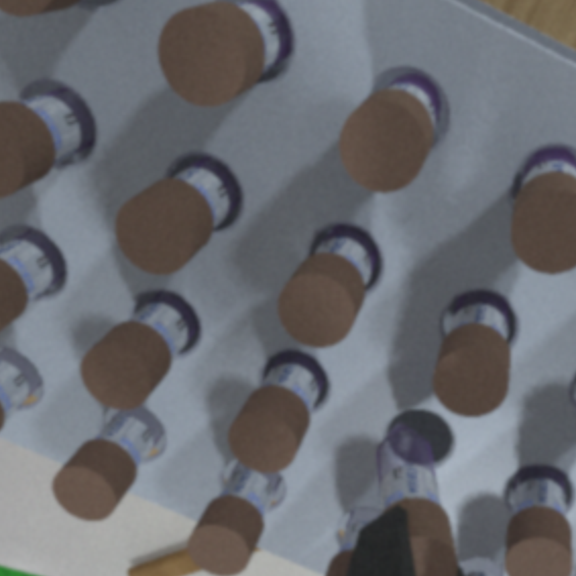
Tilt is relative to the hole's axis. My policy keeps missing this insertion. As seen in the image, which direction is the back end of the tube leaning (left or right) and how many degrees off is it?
Right, 12 degrees
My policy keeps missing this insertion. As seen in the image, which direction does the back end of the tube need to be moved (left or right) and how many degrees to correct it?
Left, 12 degrees
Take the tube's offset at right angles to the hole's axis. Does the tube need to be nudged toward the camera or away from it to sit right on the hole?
Away from it
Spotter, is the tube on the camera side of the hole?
Yes
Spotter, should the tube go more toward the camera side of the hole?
No
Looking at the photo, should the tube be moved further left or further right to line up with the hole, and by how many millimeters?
Further right, 5.2 mm
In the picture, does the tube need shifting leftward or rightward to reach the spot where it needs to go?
It needs shifting rightward.
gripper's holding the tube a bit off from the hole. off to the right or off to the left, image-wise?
to the left
